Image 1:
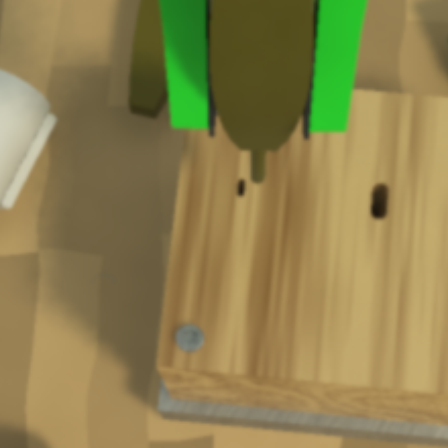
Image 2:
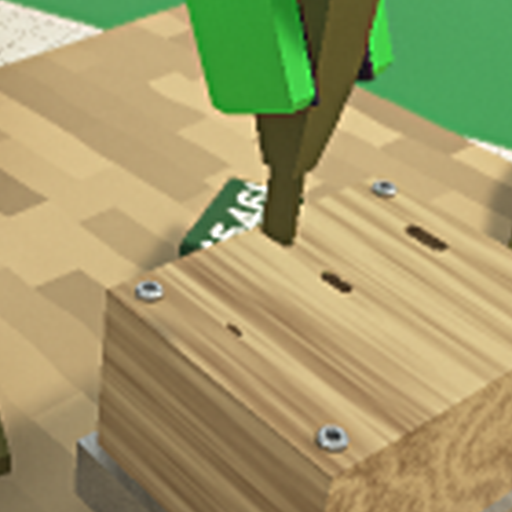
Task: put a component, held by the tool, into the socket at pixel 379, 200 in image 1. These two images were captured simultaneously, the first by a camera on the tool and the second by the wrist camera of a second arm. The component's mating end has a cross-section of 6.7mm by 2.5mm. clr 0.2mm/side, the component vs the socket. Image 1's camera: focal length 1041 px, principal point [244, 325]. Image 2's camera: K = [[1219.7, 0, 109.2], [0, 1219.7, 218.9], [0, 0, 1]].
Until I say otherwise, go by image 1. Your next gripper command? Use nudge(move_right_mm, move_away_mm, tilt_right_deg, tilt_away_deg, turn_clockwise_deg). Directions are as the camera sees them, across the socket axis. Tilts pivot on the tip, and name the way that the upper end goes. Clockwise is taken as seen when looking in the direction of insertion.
nudge(22.0, 5.7, 0, 0, 4)
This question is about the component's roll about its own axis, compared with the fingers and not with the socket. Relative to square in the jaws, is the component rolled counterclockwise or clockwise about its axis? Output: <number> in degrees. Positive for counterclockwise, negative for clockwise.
0
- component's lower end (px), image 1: [258, 165]
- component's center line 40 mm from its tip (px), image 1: [261, 49]
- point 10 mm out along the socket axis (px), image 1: [386, 181]
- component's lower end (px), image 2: [277, 237]
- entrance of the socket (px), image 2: [335, 281]
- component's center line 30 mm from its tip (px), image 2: [302, 75]
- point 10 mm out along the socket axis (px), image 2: [344, 237]
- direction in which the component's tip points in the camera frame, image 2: [-0.06, 0.83, 0.56]
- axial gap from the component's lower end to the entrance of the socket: 21 mm
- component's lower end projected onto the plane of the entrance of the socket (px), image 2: [261, 333]
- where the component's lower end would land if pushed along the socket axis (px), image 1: [256, 206]
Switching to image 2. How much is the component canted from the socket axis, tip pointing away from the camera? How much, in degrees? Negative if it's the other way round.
0
